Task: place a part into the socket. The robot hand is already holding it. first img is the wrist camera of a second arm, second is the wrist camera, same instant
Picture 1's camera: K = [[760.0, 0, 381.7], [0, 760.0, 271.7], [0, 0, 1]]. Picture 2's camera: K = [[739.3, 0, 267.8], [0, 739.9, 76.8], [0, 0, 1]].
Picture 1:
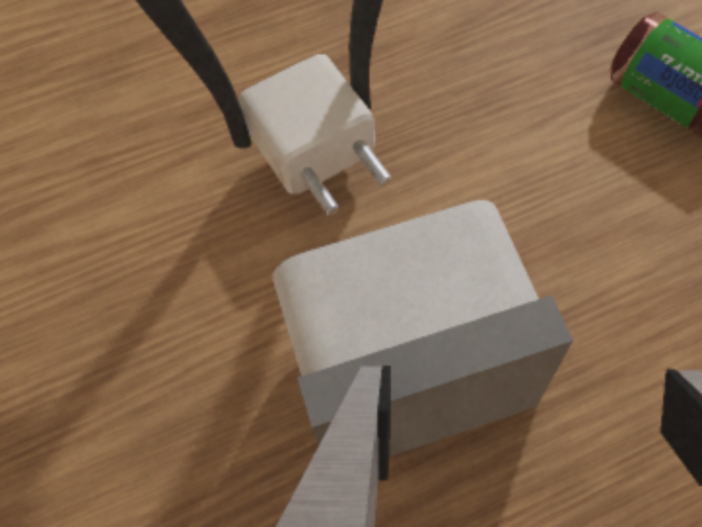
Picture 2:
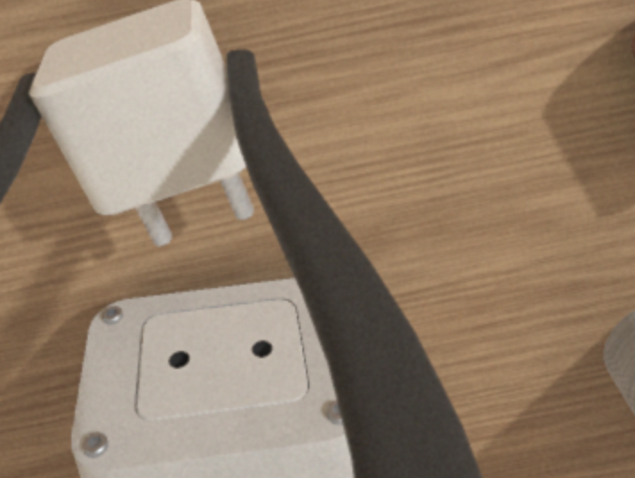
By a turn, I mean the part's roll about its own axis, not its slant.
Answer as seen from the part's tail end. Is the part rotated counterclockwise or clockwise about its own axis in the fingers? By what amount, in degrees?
0 degrees
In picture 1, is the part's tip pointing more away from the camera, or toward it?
toward
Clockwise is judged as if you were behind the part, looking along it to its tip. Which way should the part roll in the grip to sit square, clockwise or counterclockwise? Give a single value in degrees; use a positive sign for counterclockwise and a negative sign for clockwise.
0
